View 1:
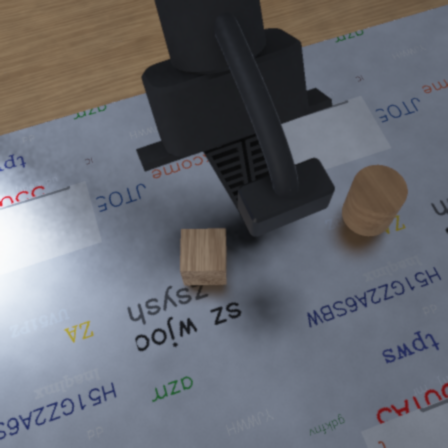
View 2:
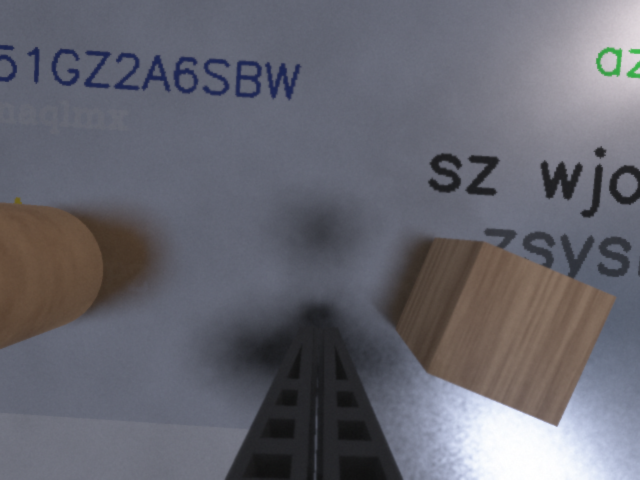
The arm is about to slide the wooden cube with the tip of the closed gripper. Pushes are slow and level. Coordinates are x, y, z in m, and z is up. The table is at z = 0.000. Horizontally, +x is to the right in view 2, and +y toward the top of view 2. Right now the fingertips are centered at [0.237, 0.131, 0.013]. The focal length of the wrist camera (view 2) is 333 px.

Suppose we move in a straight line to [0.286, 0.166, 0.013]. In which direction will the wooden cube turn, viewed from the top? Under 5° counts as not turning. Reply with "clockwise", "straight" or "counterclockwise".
clockwise

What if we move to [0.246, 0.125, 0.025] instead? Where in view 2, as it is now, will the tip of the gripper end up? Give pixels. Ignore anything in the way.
[355, 380]
